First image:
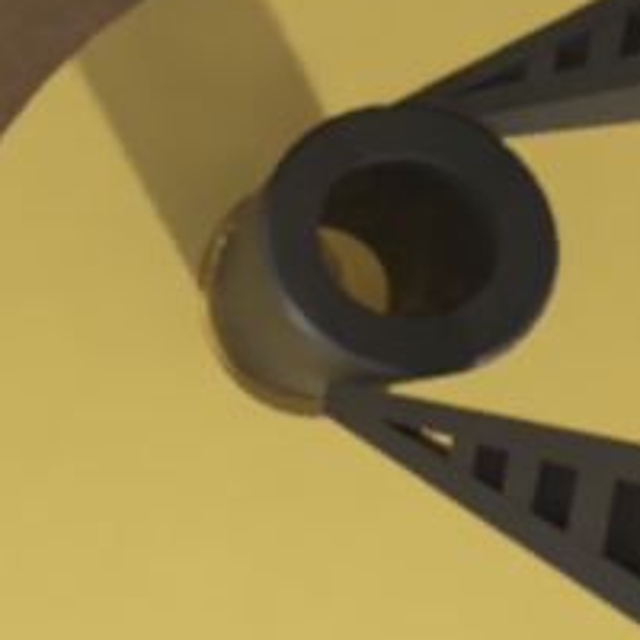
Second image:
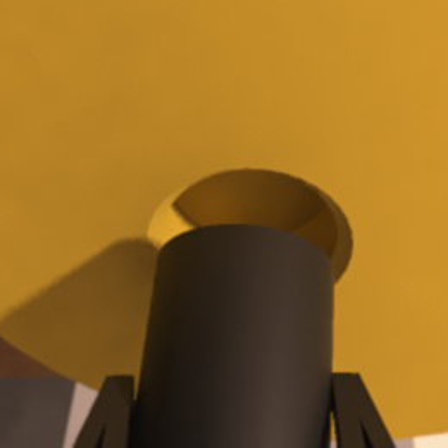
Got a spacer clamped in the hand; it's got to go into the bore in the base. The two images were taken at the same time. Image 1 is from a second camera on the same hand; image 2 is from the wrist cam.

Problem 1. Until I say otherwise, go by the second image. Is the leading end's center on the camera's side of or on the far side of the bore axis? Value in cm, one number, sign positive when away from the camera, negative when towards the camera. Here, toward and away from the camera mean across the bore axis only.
0.08
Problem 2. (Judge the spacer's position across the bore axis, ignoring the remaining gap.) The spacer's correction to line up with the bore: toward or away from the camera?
Toward
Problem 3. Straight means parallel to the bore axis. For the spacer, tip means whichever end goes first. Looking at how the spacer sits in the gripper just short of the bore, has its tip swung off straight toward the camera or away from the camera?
Its tip has swung 16° toward the camera.
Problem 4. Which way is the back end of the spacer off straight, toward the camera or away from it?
Away from the camera, by 16°.
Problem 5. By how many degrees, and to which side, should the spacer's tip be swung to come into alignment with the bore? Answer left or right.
3 degrees, left
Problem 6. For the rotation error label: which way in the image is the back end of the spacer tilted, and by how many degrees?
Left, 3°
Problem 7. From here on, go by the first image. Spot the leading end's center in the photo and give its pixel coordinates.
(321, 289)
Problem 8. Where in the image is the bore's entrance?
(312, 296)
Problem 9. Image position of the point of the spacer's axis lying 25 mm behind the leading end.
(391, 244)
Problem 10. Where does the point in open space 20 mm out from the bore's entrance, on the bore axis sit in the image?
(413, 290)
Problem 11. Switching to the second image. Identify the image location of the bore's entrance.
(249, 246)
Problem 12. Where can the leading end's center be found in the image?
(245, 269)
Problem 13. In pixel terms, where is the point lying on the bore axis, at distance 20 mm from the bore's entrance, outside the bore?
(247, 365)
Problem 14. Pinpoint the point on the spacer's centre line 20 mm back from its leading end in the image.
(232, 416)
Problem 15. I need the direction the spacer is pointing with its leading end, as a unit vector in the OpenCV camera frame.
[0.08, -0.76, 0.65]
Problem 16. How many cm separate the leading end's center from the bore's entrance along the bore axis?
0.35 cm
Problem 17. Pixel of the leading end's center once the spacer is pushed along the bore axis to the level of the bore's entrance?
(246, 250)
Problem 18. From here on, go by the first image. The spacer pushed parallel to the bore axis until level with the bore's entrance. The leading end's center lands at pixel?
(306, 290)
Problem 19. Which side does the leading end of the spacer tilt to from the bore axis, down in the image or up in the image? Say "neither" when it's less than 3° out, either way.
Down
